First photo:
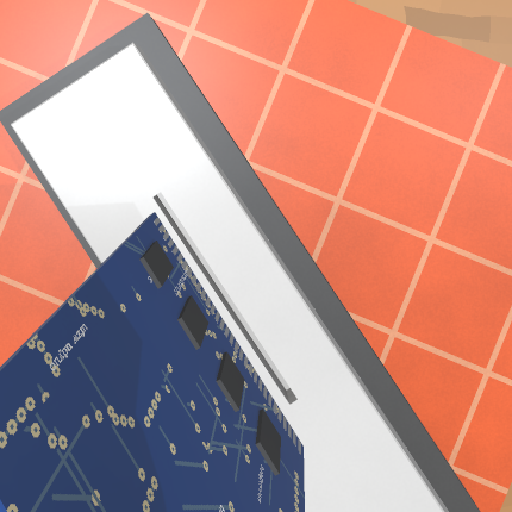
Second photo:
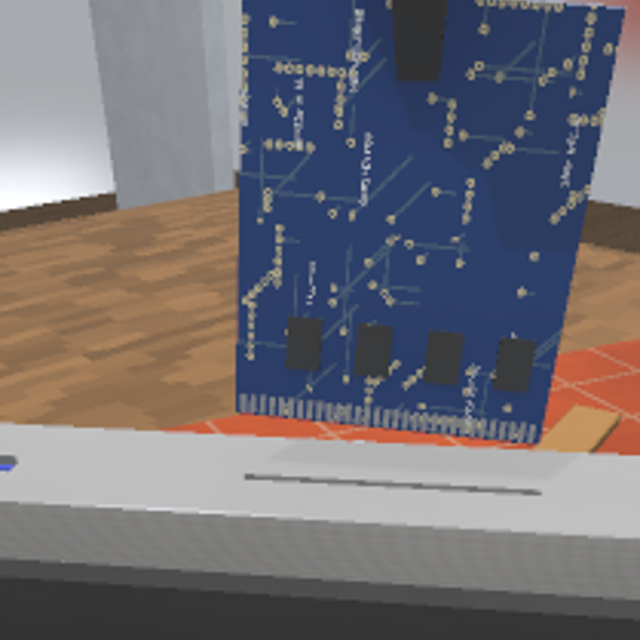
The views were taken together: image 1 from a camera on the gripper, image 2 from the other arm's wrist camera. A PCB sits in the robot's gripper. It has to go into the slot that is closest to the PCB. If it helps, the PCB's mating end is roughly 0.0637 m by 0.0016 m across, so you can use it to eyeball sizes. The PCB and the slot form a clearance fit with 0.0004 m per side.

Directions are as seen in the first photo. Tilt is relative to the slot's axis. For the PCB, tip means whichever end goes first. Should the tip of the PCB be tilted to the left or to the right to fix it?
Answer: The tip should be tilted to the left.
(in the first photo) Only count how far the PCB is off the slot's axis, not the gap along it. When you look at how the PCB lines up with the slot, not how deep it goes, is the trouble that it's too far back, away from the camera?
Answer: Yes
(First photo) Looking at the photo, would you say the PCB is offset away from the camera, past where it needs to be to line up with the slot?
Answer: Yes
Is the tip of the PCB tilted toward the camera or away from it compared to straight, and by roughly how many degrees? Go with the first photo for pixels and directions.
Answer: Toward the camera, 2.2°
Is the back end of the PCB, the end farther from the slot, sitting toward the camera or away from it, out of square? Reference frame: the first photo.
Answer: Away from it
